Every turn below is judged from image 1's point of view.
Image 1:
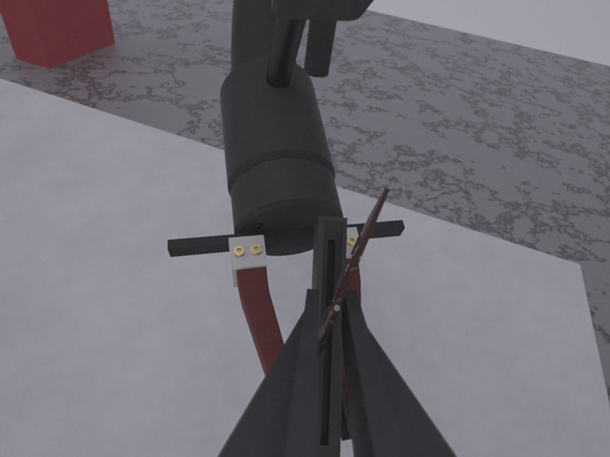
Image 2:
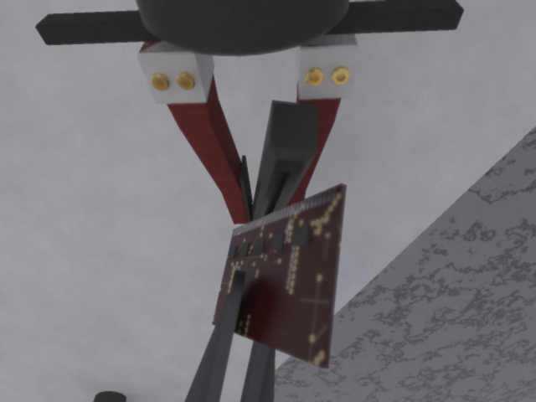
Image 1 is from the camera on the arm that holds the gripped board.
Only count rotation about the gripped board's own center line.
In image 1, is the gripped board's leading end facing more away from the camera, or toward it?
away

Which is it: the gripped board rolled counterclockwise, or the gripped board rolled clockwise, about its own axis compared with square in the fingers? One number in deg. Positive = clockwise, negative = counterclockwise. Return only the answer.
21.2
